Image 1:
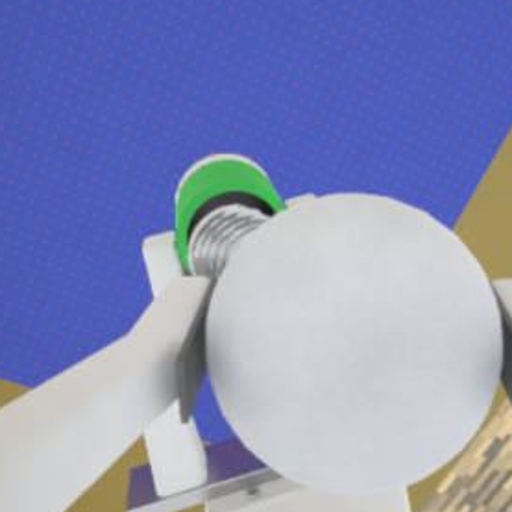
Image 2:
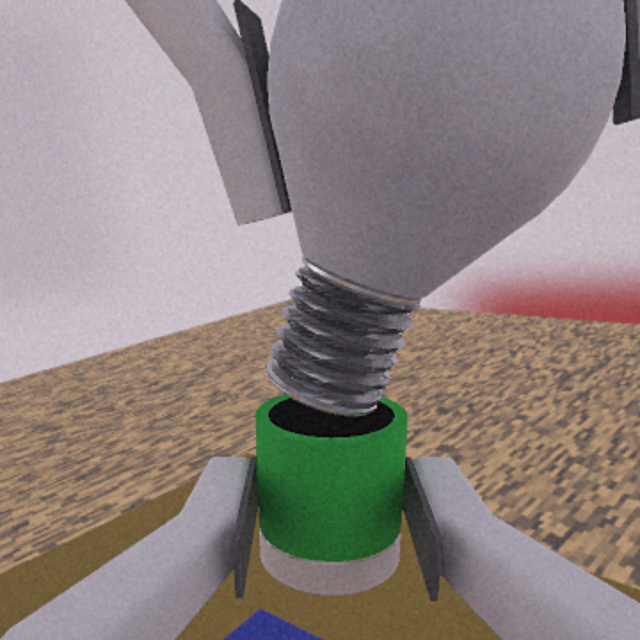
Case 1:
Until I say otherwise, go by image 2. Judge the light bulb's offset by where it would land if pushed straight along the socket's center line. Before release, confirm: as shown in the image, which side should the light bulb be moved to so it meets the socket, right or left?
Right
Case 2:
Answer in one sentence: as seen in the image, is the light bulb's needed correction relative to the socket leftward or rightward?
Its needed correction is rightward.
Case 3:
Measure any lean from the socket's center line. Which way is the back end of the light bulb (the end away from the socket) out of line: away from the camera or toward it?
Toward it
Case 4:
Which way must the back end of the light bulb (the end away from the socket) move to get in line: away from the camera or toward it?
Away from the camera
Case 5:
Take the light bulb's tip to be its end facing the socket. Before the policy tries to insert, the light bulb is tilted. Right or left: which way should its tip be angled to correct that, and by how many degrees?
Right, 19.0 degrees
